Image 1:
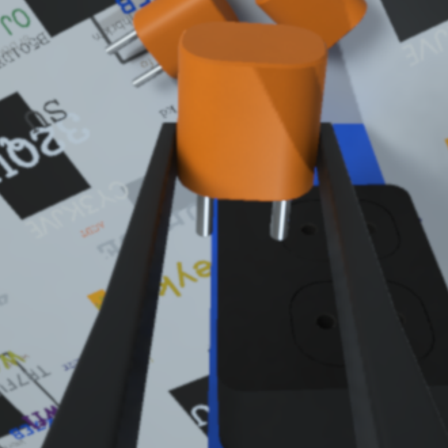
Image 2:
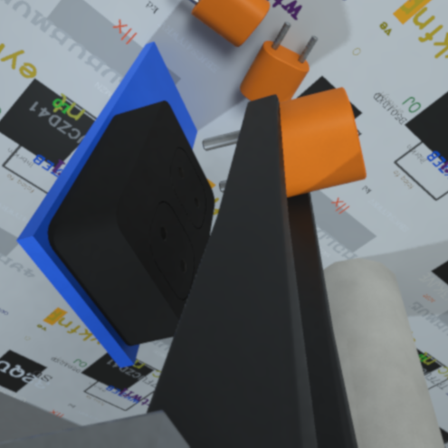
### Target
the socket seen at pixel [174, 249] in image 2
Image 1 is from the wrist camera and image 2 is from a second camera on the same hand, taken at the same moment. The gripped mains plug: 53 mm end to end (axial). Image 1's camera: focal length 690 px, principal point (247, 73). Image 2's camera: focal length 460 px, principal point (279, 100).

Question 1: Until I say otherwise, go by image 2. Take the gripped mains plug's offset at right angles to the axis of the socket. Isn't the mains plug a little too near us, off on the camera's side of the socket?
Yes
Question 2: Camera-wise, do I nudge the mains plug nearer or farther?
farther
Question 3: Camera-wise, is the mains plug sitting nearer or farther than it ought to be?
nearer
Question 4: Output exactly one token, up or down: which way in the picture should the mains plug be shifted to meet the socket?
down
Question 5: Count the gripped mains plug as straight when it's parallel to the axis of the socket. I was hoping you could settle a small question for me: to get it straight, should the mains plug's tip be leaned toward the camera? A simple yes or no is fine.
No
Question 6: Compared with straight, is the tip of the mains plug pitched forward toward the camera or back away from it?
The tip is pitched forward toward the camera.
